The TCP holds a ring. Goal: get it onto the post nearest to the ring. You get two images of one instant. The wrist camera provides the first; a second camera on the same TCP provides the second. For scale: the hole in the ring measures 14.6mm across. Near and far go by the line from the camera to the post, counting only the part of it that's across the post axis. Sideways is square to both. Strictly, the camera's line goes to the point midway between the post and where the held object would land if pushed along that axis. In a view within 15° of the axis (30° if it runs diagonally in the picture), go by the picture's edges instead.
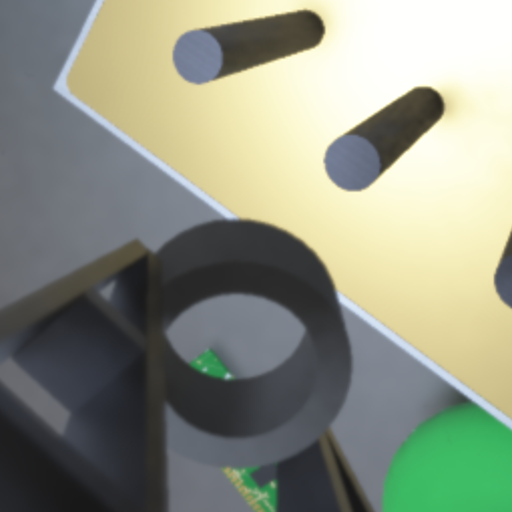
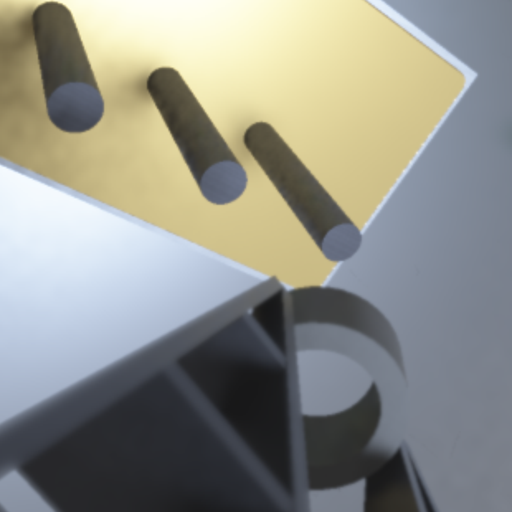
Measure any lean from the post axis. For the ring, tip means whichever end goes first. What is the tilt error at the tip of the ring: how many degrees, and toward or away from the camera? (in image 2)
19° away from the camera

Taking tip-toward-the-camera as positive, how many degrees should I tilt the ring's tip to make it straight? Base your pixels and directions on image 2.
19 degrees

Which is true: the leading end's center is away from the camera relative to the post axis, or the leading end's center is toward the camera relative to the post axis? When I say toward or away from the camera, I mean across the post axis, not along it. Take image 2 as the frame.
Toward

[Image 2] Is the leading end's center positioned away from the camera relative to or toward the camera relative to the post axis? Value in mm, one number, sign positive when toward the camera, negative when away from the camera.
4.3

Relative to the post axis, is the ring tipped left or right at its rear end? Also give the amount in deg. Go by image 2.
Left, 16°

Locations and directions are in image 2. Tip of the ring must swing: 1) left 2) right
1
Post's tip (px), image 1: [351, 163]
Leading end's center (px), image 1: [235, 314]
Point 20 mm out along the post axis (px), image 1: [313, 193]
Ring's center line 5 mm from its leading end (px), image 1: [236, 341]
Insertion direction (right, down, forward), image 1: [0.40, -0.10, 0.91]
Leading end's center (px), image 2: [317, 363]
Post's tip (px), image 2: [224, 183]
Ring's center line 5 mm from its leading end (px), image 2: [316, 386]
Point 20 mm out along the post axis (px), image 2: [254, 234]
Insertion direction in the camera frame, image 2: [-0.38, -0.38, 0.85]
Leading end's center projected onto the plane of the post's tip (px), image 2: [207, 170]
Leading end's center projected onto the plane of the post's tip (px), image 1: [372, 183]
